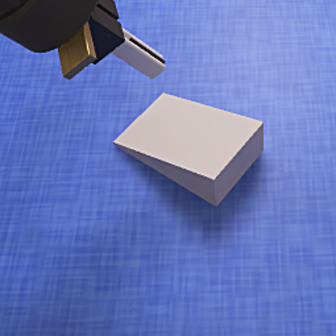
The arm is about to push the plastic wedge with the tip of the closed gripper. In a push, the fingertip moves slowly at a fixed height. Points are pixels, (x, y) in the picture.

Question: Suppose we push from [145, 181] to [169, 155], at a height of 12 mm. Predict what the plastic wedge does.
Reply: It slides, and turns clockwise by about 10° (seen from above).
